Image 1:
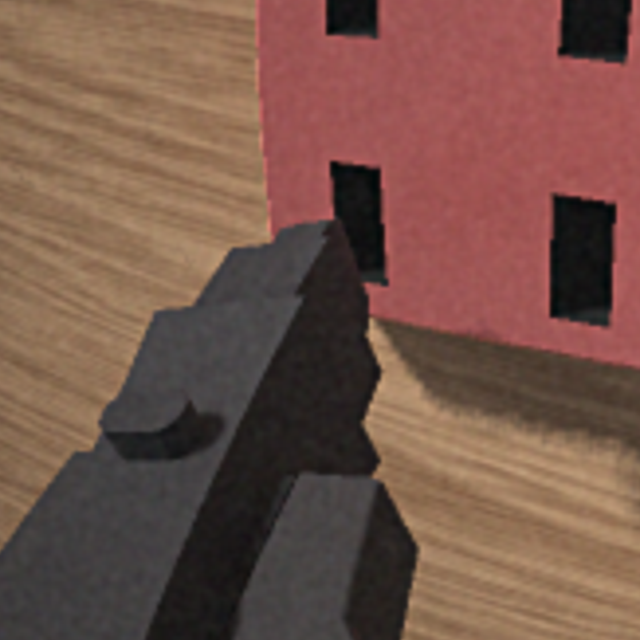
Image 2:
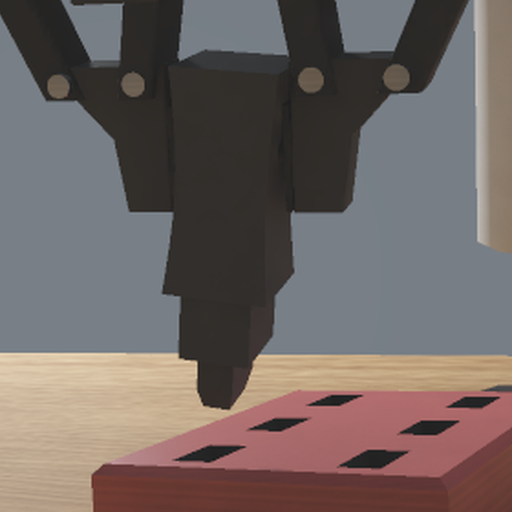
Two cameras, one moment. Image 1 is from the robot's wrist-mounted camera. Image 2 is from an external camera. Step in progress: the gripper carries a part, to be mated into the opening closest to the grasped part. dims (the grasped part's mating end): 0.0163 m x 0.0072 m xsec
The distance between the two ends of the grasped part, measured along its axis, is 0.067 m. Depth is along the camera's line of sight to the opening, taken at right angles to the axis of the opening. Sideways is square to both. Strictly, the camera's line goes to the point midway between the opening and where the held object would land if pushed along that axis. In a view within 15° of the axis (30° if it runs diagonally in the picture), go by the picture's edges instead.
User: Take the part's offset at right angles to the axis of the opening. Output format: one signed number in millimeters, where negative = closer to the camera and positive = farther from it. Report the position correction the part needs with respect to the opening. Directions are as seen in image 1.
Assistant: 3.2
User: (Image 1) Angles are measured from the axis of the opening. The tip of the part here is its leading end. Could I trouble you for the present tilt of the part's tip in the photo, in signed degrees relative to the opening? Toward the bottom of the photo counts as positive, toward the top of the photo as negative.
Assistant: -15°
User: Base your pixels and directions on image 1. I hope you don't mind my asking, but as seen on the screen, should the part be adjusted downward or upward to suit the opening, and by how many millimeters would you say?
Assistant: Upward, 2.1 mm
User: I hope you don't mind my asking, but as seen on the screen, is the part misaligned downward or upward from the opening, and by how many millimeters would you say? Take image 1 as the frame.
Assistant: Downward, 2.1 mm
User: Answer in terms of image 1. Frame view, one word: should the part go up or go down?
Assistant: up
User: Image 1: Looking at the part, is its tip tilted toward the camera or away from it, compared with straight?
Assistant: away
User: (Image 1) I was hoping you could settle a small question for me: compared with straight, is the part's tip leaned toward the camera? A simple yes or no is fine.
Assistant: No
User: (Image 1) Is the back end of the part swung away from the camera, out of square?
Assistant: No
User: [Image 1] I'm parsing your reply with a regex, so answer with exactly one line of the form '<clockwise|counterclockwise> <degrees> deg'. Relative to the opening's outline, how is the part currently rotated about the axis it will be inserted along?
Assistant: counterclockwise 9 deg
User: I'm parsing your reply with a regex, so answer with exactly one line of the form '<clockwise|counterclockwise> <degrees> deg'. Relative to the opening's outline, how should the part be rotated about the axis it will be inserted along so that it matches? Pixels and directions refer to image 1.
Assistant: clockwise 9 deg
